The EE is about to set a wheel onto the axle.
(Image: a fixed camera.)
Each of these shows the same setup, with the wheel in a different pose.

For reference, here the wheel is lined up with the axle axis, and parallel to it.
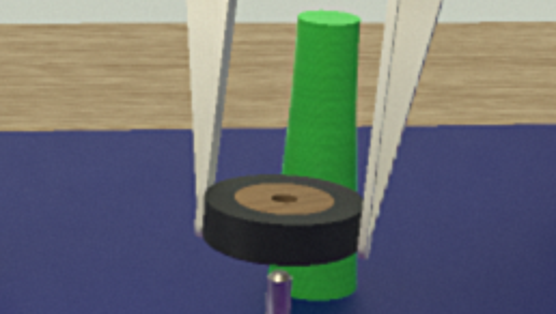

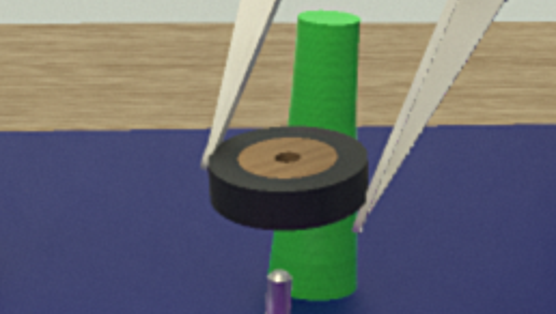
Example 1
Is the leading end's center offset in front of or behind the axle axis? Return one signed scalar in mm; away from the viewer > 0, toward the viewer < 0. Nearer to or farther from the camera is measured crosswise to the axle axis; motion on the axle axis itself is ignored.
9.3
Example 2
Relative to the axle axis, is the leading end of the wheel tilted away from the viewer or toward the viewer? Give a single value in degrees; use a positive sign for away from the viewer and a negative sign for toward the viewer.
7
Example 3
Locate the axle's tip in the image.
[280, 272]
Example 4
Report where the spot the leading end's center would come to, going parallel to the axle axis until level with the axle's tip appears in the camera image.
[285, 263]

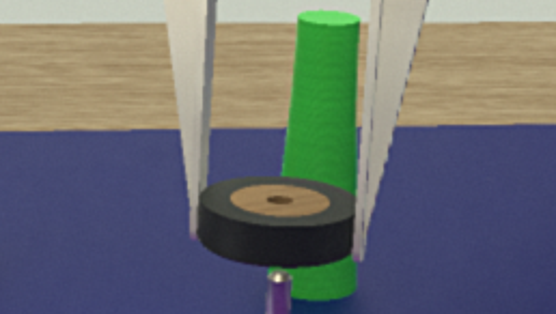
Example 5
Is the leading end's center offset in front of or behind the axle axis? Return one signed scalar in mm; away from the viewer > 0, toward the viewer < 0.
0.2
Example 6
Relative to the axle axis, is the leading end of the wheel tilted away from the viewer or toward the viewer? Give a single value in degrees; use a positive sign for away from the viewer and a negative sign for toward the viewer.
0
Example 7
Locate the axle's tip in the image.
[280, 272]
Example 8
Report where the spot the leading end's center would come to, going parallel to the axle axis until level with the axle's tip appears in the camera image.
[275, 271]

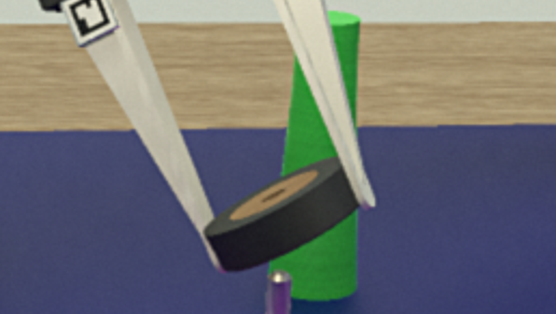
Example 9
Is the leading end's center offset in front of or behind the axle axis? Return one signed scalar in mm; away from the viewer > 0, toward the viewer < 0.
-0.7
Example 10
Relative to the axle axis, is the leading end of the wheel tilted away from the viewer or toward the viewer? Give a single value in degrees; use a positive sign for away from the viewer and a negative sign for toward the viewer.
-6
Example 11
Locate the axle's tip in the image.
[280, 272]
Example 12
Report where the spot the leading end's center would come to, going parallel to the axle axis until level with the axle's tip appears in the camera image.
[291, 273]

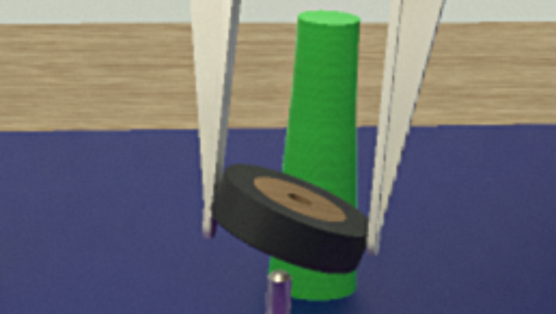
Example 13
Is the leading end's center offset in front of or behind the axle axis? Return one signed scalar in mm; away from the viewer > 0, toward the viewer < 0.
1.2
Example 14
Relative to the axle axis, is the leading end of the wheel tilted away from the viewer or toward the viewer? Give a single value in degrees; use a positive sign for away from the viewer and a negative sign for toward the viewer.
-3
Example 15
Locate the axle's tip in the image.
[280, 272]
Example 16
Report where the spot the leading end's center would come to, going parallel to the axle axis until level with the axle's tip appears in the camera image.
[281, 271]

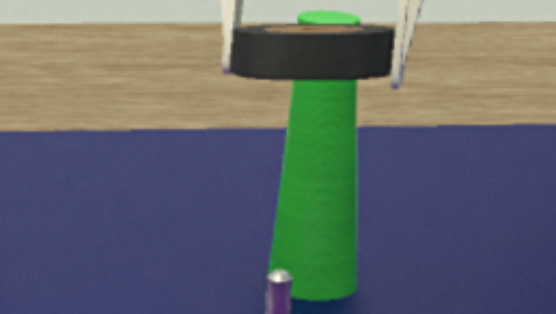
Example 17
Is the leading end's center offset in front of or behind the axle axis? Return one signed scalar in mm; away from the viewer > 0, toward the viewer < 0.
3.7
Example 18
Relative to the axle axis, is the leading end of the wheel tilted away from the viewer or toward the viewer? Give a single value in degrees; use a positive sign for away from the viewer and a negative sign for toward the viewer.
-9
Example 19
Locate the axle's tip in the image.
[280, 272]
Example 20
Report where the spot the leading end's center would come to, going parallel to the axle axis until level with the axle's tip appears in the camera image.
[301, 269]

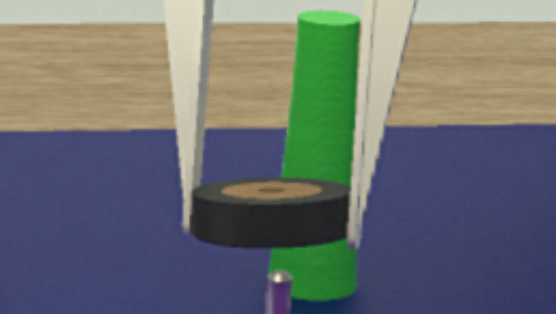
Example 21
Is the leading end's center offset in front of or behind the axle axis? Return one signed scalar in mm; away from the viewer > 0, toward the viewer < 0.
-3.6
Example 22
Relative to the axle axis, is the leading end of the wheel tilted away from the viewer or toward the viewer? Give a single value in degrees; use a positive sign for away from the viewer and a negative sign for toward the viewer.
-8
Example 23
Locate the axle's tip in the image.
[280, 272]
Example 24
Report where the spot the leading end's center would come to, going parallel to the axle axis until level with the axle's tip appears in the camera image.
[270, 275]

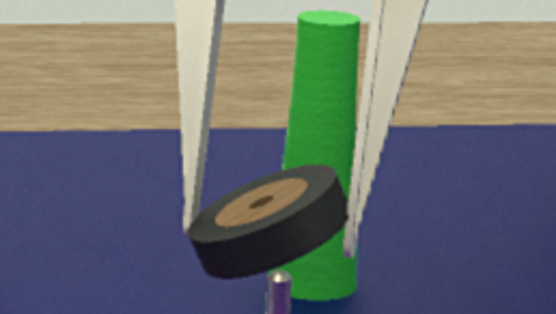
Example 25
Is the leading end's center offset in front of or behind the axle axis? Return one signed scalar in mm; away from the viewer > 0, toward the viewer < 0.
0.2
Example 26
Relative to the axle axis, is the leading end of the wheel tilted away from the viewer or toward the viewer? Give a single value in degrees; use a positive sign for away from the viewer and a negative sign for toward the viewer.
1
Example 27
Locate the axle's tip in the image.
[280, 272]
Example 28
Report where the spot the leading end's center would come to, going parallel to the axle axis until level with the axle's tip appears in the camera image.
[276, 271]
